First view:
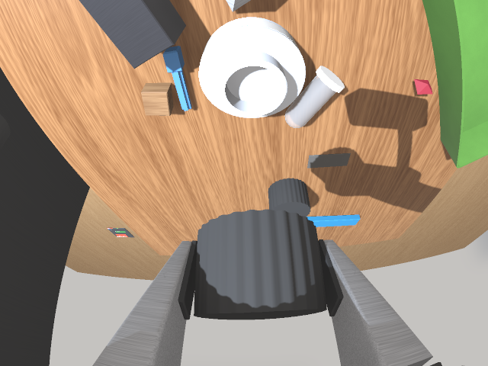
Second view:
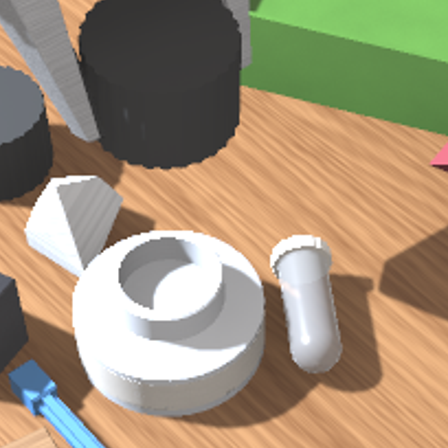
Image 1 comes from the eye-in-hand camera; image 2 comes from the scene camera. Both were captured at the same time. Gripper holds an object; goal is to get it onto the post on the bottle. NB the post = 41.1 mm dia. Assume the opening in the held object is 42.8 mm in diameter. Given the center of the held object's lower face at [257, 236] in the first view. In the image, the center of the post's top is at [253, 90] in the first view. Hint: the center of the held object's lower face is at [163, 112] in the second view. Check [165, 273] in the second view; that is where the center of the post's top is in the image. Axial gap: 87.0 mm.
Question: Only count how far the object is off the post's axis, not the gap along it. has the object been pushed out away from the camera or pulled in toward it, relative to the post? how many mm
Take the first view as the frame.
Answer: pushed out away from the camera, 9.5 mm
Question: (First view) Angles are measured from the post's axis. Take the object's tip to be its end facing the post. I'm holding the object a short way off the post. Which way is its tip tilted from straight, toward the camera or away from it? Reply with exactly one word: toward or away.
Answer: toward
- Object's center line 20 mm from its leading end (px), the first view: [259, 286]
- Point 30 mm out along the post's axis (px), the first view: [255, 122]
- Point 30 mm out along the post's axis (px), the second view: [160, 217]
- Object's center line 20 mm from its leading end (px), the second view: [161, 64]
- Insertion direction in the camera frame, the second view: [-0.04, 0.59, 0.81]
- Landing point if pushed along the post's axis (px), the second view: [178, 291]
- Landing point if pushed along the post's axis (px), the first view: [251, 103]
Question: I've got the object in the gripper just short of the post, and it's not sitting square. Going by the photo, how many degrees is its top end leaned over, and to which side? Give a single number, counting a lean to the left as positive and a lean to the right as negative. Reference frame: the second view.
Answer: -2°
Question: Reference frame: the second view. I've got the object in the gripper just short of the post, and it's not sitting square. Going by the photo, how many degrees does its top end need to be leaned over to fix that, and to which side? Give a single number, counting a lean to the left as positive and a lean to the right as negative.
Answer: 2°
